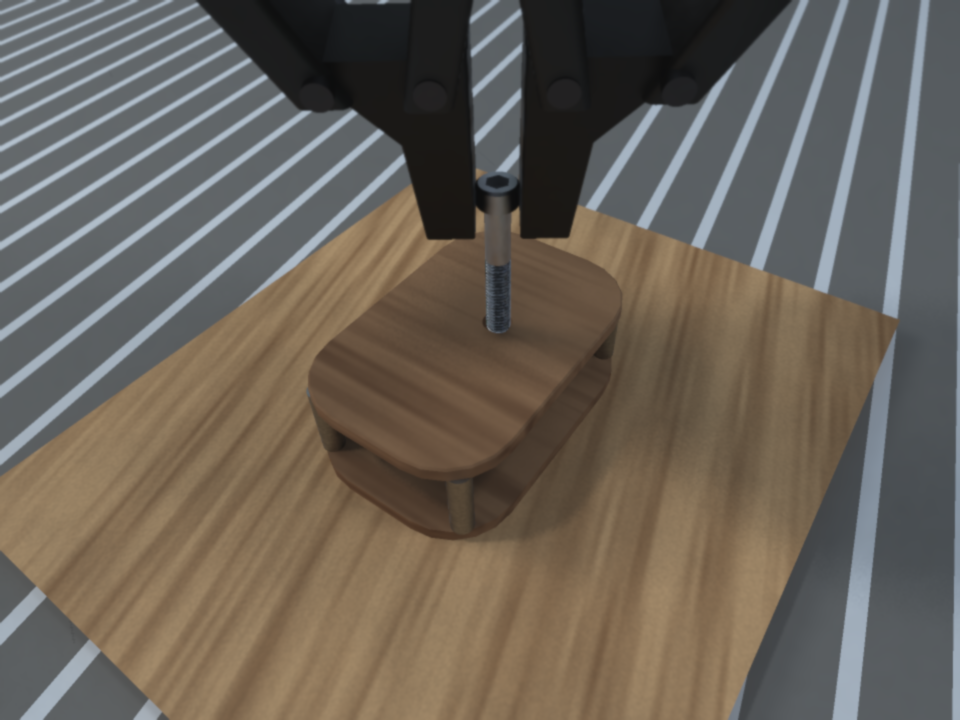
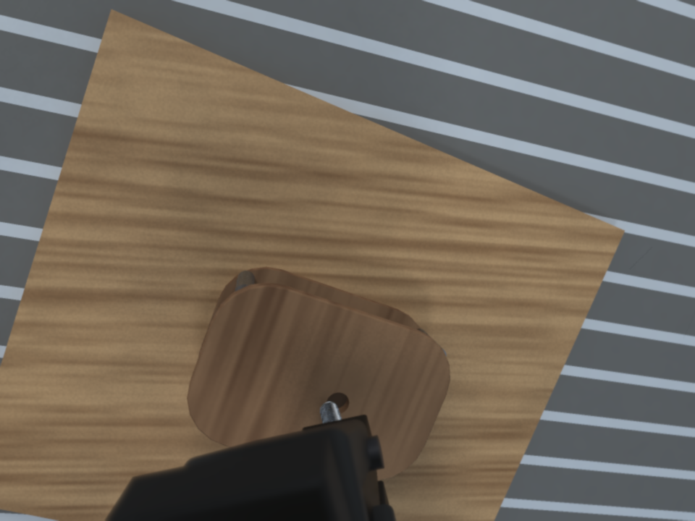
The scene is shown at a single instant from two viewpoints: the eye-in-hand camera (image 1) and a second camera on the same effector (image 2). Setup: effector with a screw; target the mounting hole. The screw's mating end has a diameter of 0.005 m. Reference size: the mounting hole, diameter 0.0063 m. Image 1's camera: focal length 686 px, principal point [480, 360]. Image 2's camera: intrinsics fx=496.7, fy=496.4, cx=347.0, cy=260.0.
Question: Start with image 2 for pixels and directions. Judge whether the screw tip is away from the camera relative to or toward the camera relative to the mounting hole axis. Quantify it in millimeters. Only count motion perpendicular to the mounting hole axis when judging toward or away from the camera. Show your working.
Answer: Image 2: leading end at [328, 409], mounting hole at [337, 403]
Image 1: leading end at [498, 325], mounting hole at [497, 321]
Let g be the gap along the axis, d the offset away from image 2's camera, and s the offset to the right in image 2
s ≈ -2.7 mm
In image 2 it looks 0.7 mm out along the axis: 0.47 g + 0.88 d + 0.02 s = 0.7
In image 1 it looks -0.8 mm out along the axis: 0.73 g + 0.02 d + 0.68 s = -0.8
Solving: g = 1.4 mm, d = 0.1 mm
Answer: Away, 0.1 mm
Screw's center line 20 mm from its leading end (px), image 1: [497, 247]
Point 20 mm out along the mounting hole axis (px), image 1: [496, 244]
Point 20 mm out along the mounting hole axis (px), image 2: [350, 443]
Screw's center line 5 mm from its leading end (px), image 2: [331, 418]
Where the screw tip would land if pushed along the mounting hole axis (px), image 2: [328, 407]
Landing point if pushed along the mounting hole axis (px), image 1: [498, 330]
